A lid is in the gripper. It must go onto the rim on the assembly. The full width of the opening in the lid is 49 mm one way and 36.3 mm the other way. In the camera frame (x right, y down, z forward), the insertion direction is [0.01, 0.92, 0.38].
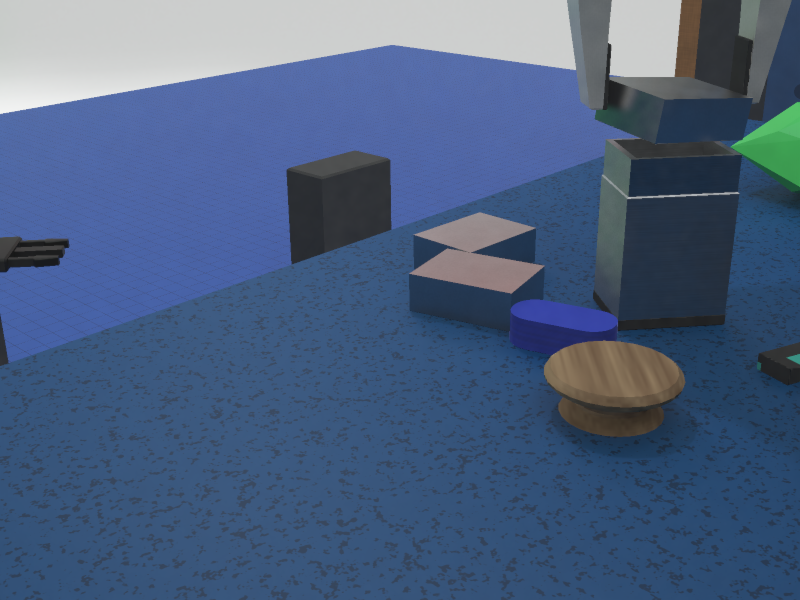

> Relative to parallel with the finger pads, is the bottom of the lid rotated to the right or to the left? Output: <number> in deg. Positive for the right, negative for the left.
-7
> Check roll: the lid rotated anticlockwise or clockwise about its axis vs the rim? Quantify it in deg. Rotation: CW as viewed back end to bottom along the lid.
23° anticlockwise
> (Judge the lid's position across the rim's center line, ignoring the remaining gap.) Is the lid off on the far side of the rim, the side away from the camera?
Yes
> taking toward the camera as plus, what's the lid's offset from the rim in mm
-3.4 mm
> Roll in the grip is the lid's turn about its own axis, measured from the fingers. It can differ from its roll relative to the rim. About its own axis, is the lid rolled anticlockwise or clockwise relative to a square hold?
anticlockwise
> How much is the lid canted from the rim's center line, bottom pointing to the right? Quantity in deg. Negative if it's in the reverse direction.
-7
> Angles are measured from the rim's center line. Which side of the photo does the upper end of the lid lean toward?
The right.
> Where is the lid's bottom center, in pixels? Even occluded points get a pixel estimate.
(668, 129)
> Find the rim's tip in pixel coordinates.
(671, 146)
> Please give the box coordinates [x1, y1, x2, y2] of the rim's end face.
[605, 135, 742, 159]
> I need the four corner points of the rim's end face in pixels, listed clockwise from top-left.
(605, 139), (709, 135), (742, 154), (631, 159)
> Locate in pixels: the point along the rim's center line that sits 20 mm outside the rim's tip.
(675, 101)
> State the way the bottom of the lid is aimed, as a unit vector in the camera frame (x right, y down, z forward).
[-0.11, 0.91, 0.39]
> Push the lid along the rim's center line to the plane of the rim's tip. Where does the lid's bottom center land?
(666, 144)
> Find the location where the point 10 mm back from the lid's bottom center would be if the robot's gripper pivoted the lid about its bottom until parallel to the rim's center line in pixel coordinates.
(670, 107)
